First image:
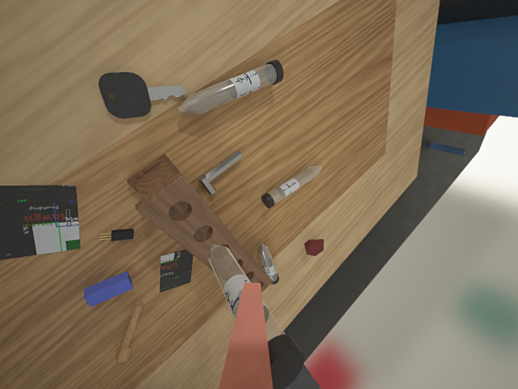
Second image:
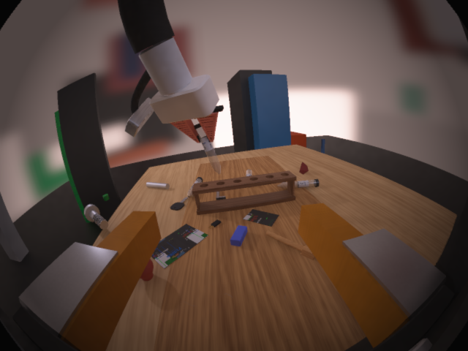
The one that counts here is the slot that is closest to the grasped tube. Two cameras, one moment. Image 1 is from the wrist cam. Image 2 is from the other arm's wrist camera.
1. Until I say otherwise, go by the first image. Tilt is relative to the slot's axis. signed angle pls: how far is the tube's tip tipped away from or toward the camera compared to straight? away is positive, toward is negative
+14.5°
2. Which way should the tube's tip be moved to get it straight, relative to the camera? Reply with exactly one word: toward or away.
toward
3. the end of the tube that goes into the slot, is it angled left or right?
right
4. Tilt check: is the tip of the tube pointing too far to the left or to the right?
right
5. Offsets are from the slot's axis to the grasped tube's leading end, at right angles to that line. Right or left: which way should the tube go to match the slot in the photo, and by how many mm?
Left, 1.2 mm
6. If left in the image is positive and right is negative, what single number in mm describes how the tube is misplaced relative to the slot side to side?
-1.2 mm
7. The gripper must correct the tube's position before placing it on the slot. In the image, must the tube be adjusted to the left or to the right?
To the left
